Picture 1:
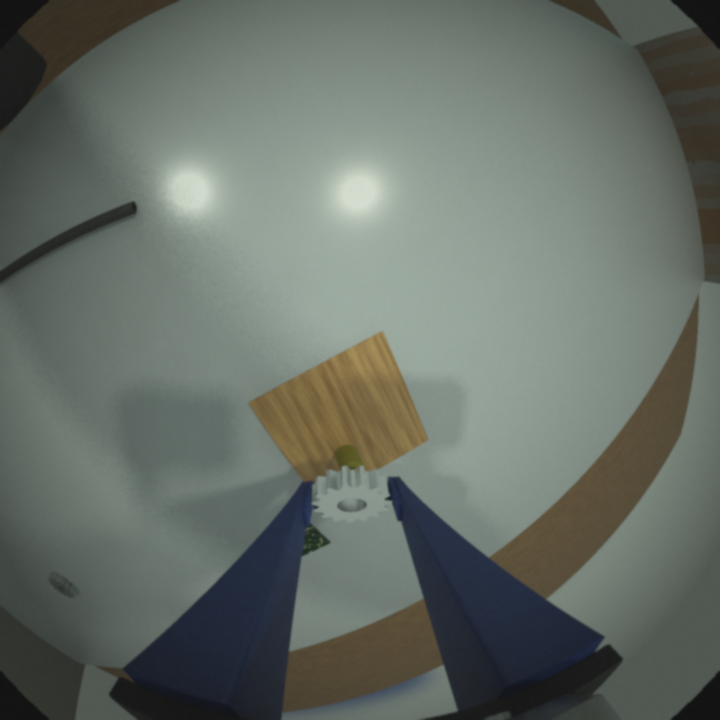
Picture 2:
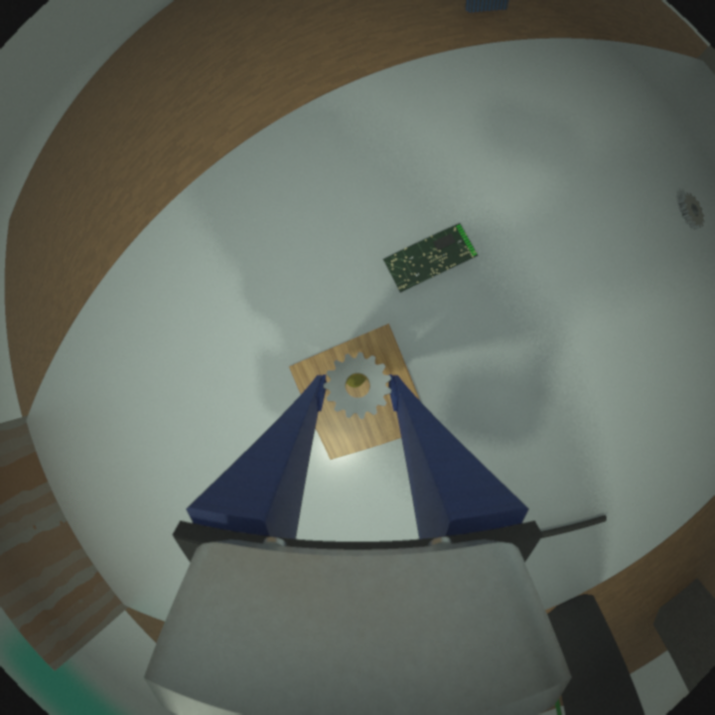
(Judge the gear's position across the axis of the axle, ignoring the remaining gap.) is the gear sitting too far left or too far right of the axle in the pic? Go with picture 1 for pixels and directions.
too far left

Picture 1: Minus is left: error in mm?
-4.5 mm

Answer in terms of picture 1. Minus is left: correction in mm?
4.5 mm

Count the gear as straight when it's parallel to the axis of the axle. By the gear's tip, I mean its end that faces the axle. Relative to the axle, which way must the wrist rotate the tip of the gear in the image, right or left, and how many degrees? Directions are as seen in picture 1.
Left, 15 degrees

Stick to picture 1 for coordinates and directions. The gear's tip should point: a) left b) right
a

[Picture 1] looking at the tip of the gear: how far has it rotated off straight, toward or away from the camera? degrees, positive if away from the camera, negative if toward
-15°

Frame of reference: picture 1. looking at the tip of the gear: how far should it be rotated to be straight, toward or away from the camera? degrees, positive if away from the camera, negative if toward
+15°

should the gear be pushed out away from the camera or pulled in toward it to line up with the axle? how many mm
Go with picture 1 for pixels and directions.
pushed out away from the camera, 3.9 mm

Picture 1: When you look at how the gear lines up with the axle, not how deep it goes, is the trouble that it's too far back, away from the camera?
No

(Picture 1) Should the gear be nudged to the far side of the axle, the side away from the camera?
Yes
